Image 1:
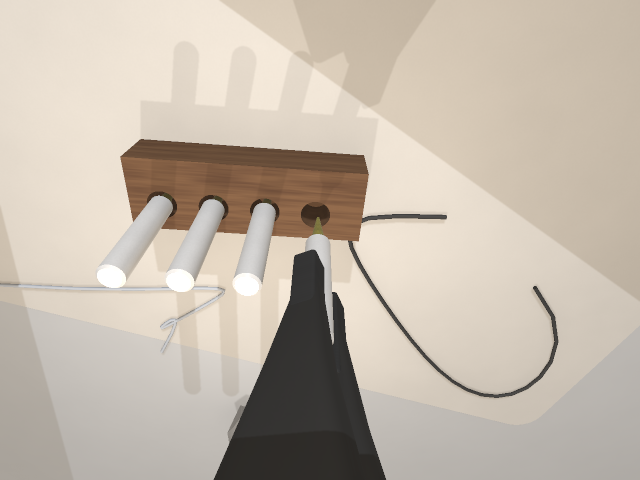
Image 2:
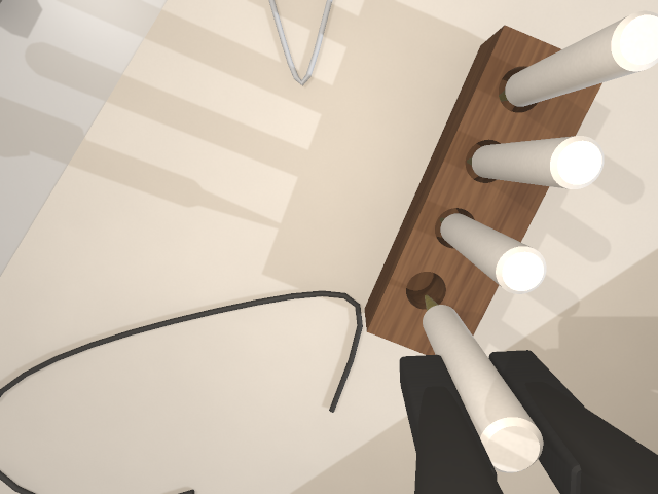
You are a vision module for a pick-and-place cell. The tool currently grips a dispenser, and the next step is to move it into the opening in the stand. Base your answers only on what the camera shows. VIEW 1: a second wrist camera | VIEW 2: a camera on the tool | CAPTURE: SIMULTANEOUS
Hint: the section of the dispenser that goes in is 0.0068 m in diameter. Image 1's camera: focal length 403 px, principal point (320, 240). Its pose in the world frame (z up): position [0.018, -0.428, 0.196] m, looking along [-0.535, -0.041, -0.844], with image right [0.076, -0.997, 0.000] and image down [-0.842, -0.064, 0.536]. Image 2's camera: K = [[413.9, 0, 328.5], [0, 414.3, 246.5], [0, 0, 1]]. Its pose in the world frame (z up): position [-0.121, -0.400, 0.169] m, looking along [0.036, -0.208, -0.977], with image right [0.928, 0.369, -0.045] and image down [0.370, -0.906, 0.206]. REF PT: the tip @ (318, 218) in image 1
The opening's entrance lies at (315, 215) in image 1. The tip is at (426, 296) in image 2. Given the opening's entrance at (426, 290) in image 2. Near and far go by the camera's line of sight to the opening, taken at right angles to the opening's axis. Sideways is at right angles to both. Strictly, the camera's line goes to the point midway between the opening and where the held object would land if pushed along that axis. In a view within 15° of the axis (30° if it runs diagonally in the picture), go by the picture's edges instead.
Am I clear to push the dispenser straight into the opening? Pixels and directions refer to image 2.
Yes. It's lined up and straight, so slide it straight in.
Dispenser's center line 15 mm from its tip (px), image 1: (317, 234)
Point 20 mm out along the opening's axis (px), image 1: (315, 236)
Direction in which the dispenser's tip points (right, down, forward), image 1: [0.00, -0.54, 0.84]
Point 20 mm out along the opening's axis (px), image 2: (437, 310)
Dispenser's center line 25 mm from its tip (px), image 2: (442, 324)
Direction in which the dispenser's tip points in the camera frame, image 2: [0.05, -0.21, 0.98]
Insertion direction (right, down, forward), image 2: [0.04, -0.21, 0.98]
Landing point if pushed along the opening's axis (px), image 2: (424, 293)
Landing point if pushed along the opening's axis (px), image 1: (318, 214)
